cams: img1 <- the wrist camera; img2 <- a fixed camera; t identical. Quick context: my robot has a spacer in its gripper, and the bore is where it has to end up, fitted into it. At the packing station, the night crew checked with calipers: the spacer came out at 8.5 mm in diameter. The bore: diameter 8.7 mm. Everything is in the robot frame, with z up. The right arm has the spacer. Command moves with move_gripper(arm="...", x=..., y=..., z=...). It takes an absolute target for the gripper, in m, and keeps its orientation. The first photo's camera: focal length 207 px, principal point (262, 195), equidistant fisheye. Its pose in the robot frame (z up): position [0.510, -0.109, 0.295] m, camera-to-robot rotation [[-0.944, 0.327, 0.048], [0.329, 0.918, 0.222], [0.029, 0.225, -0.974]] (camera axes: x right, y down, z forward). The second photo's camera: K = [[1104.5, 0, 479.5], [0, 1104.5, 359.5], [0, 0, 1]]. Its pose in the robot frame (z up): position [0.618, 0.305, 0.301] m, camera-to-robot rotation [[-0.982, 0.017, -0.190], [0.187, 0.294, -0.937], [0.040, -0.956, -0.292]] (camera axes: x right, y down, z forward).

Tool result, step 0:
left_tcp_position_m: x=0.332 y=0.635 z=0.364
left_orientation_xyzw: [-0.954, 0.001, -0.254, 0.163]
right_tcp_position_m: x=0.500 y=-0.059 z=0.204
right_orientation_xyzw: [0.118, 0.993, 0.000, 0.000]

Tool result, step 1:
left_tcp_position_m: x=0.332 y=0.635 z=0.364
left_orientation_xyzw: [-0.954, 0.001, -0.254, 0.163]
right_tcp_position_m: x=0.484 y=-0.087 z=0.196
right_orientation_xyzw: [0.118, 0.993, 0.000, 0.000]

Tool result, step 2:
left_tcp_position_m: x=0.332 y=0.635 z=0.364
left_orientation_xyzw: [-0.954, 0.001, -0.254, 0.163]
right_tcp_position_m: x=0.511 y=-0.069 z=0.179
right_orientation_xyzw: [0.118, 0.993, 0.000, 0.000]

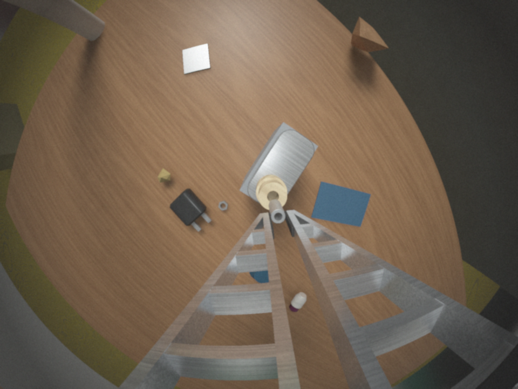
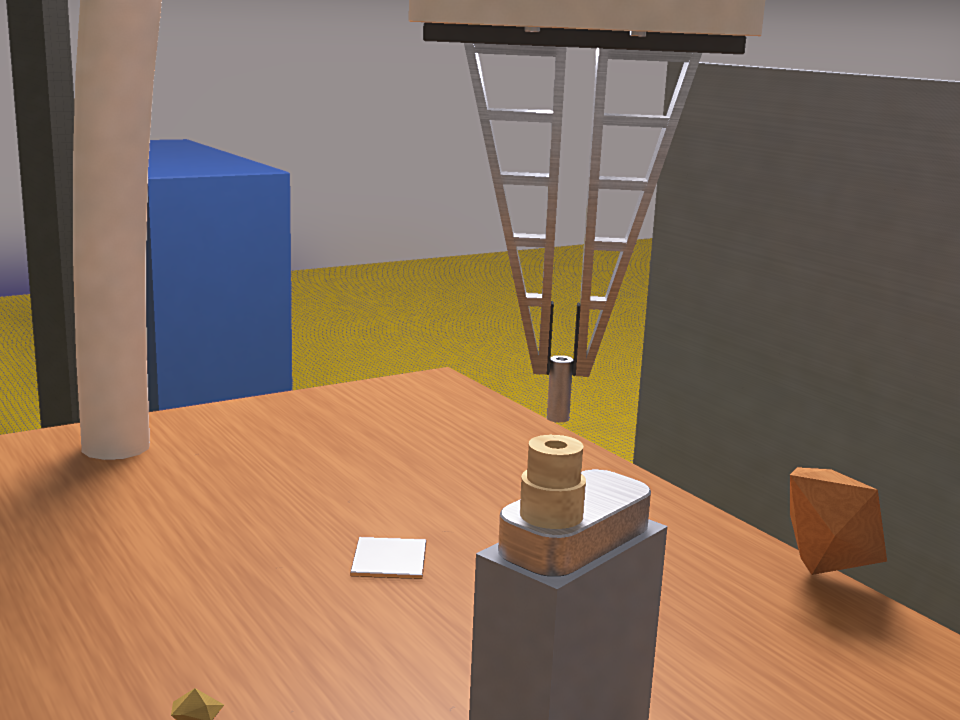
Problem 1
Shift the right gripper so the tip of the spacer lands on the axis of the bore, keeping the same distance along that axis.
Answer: move_gripper(arm="right", x=0.510, y=-0.072, z=0.179)
